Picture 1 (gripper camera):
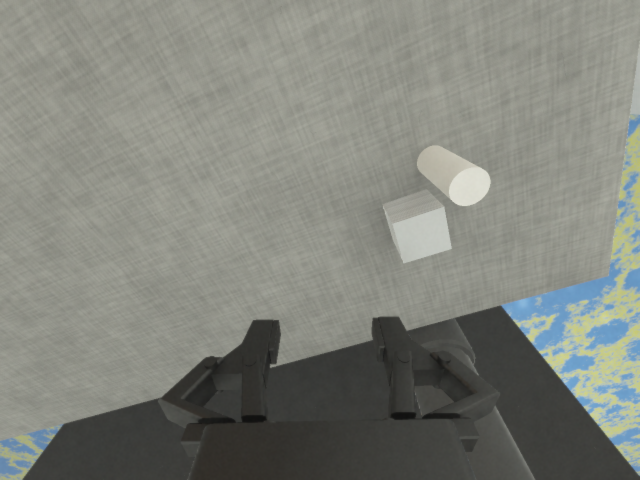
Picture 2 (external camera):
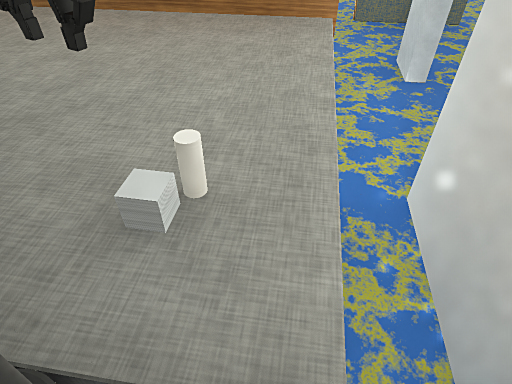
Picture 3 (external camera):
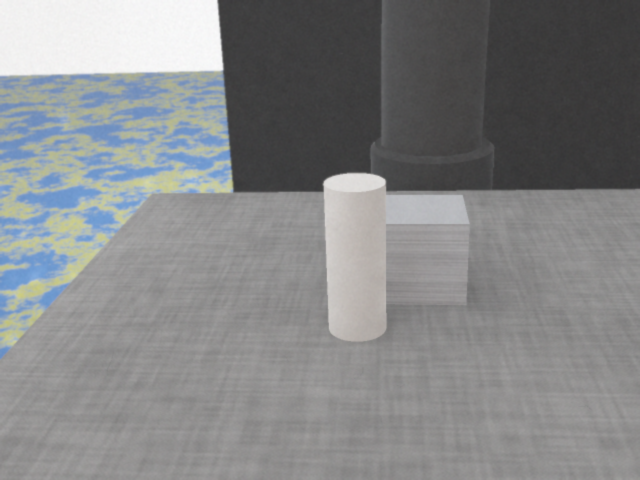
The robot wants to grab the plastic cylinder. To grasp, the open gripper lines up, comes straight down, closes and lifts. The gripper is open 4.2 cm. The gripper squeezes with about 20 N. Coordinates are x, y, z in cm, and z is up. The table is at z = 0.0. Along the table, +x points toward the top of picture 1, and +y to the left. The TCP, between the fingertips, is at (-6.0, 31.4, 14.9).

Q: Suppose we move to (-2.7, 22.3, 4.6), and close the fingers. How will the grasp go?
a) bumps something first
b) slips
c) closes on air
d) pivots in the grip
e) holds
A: e

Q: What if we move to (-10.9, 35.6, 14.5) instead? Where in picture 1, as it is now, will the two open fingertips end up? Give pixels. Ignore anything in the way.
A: (212, 384) and (287, 382)

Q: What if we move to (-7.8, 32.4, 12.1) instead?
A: (270, 312) and (343, 310)

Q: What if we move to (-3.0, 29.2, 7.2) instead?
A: (325, 201) and (390, 199)

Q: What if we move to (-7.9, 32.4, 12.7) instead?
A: (269, 321) and (344, 320)

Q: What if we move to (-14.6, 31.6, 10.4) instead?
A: (292, 363) and (348, 362)

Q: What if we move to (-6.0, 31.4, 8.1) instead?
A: (292, 249) and (355, 247)

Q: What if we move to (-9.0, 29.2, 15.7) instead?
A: (328, 383) and (415, 381)

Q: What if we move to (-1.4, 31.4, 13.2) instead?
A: (277, 219) and (375, 216)
